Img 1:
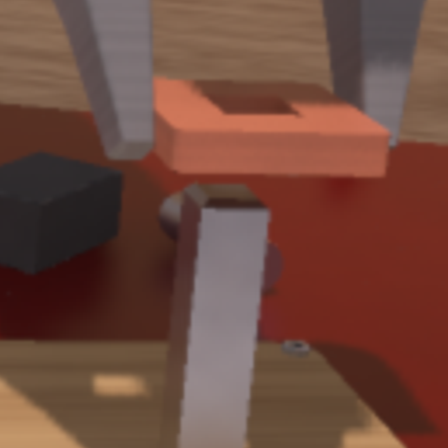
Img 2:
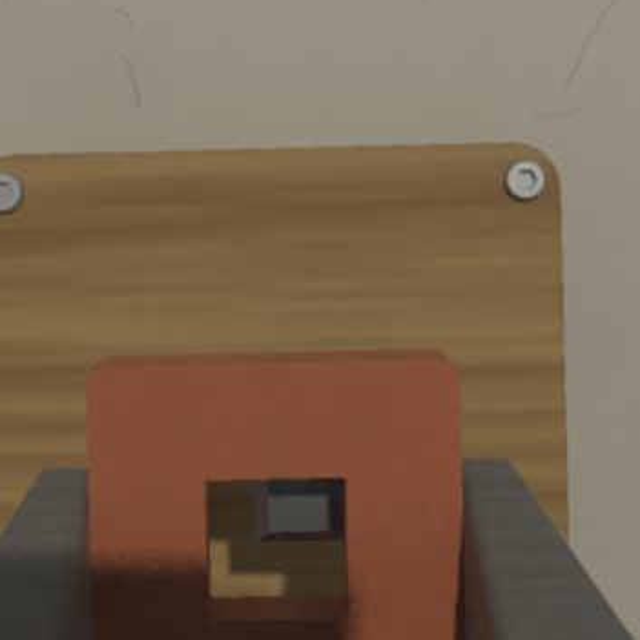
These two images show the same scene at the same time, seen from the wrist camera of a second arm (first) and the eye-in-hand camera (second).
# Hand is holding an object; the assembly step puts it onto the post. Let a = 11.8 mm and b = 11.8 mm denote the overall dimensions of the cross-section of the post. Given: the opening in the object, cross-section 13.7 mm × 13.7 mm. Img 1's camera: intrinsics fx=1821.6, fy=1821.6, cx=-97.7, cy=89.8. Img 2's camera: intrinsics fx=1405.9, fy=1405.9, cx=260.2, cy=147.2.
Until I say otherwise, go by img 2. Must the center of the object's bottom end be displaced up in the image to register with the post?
Yes
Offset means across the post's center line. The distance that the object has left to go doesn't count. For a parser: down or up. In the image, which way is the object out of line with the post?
down
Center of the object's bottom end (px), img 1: (247, 145)
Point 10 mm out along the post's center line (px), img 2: (311, 514)
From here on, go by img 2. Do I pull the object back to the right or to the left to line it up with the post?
right
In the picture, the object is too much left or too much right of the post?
Too much left
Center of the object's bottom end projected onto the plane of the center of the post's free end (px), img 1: (243, 187)
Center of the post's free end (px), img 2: (308, 490)
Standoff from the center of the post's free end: 7.5 mm
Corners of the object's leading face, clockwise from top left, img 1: (119, 117), (313, 121), (388, 177), (172, 173)
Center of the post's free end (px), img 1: (226, 191)
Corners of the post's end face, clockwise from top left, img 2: (266, 449), (349, 448), (351, 530), (268, 532)
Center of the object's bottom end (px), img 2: (276, 528)
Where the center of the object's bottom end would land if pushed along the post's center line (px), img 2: (276, 510)
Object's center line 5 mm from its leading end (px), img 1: (250, 117)
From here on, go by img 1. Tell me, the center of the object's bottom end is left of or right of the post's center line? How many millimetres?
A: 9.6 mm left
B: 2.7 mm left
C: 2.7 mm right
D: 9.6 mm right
C
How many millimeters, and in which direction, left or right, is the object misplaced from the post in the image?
2.7 mm, right
